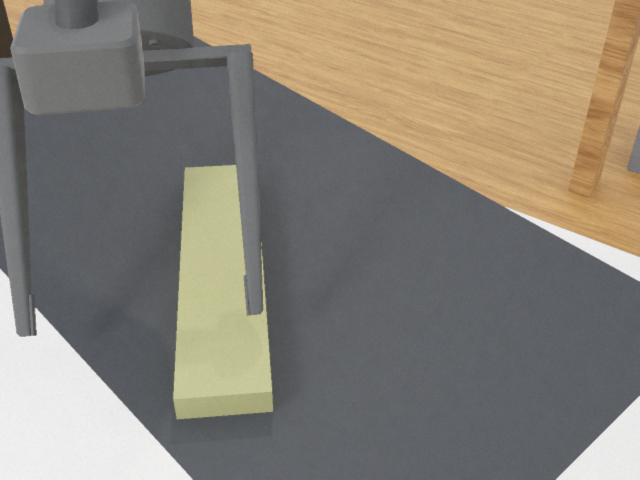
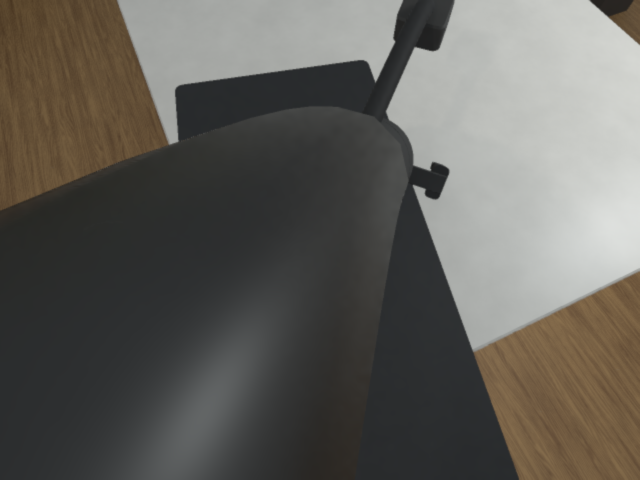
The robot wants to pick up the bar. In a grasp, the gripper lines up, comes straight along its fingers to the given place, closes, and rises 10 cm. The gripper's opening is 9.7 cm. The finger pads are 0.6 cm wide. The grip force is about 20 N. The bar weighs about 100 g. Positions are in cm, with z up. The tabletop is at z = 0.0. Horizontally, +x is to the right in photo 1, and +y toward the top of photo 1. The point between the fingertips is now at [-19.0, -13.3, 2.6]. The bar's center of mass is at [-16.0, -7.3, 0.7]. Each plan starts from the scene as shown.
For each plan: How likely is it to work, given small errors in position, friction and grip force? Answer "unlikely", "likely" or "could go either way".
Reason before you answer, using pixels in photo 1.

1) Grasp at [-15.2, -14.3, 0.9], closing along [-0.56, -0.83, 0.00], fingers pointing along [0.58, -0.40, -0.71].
Open fingertips: [151, 437] and [284, 307]
Their height above the table: 0.9 cm
Way in: clear.
The fingers overlap it by 1.0 cm from their tips.
They meet a corner or a slope.
That's too steep for friction to hold.
Answer: unlikely

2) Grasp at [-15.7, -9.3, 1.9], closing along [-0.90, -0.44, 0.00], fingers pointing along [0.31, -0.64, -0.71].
Open fingertips: [129, 307] and [308, 252]
Their height above the table: 1.9 cm
Way in: clear.
Between the pads: nothing. They close 0.4 cm short of it.
Answer: unlikely
